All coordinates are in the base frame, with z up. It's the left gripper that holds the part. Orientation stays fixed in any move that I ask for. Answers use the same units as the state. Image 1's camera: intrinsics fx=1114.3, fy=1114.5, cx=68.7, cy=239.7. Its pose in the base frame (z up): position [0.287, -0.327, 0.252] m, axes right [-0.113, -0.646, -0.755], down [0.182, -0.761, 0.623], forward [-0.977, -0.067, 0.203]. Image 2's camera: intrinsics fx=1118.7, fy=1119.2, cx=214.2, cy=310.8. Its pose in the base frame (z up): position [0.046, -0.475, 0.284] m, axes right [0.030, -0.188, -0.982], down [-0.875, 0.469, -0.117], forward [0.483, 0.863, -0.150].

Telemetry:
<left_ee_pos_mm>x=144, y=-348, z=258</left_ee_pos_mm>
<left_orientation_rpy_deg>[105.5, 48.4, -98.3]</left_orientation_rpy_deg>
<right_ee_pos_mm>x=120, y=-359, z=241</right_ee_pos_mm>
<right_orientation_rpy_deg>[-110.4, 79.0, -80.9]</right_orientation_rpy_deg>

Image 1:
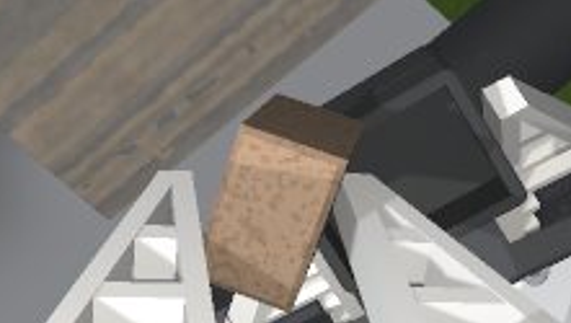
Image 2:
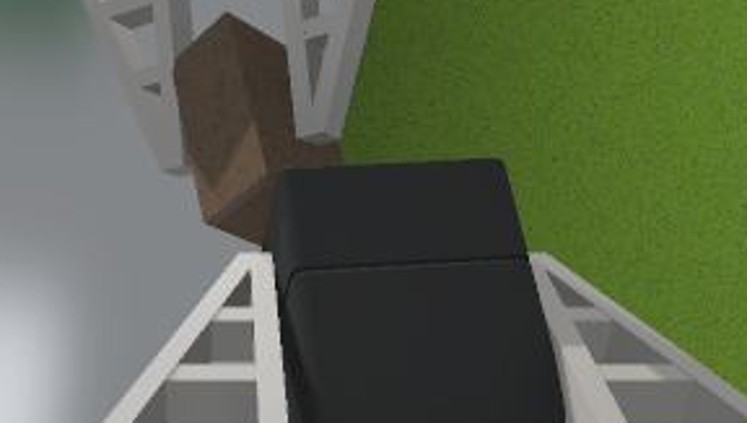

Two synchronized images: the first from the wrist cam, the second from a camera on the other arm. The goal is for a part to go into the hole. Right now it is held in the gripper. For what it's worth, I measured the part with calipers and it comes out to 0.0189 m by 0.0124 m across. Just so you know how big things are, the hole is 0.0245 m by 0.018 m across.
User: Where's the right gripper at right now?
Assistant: x=120, y=-359, z=241
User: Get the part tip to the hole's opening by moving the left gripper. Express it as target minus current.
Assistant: x=-3, y=-11, z=-9
